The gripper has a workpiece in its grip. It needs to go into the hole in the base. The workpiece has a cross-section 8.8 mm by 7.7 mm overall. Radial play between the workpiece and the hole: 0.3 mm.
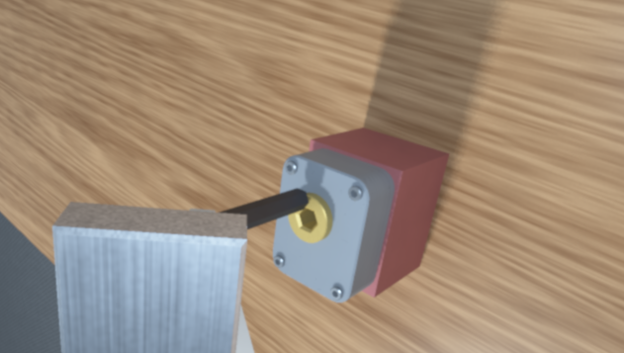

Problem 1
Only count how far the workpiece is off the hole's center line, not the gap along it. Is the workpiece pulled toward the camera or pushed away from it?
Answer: pulled
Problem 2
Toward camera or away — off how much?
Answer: 2.8 mm toward the camera.
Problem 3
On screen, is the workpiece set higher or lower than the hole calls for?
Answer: higher
